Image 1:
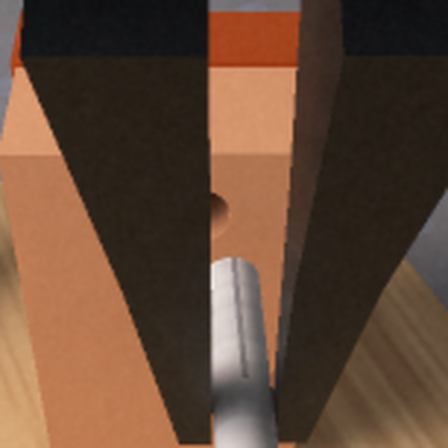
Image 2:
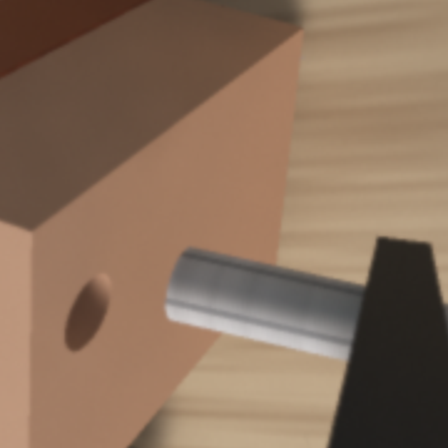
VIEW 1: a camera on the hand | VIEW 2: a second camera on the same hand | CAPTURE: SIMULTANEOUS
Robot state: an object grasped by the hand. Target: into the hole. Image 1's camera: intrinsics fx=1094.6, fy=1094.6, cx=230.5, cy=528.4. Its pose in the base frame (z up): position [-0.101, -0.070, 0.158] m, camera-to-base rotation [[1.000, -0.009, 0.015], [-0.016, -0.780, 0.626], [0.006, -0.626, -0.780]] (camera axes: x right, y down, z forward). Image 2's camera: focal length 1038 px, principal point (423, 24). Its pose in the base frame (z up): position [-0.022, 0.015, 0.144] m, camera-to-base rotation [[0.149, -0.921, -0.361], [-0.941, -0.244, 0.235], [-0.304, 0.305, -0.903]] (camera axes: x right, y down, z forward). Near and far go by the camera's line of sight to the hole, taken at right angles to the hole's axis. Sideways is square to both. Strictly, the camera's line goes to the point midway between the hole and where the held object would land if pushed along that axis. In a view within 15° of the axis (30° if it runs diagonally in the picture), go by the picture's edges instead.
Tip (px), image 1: (231, 279)
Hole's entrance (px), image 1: (200, 216)
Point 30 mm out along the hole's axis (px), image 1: (200, 349)
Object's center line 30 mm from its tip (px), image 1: (245, 435)
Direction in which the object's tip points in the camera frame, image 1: [-0.07, -0.83, 0.55]
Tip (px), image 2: (181, 283)
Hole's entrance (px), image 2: (88, 312)
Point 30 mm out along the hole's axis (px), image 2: (326, 397)
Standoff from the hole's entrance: 9 mm
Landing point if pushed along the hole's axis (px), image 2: (113, 259)
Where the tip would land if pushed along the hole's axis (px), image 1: (230, 241)
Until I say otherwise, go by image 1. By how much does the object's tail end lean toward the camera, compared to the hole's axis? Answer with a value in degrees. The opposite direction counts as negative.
-5
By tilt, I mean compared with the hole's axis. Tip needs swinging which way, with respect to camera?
Away from the camera.
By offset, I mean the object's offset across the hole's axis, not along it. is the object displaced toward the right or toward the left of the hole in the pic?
toward the right
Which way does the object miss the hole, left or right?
right
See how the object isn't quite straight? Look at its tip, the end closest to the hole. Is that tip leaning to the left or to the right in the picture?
Left
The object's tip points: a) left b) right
a
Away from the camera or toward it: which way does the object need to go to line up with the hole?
toward
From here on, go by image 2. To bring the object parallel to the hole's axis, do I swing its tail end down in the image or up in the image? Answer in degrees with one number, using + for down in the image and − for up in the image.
6
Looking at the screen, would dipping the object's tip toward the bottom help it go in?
No
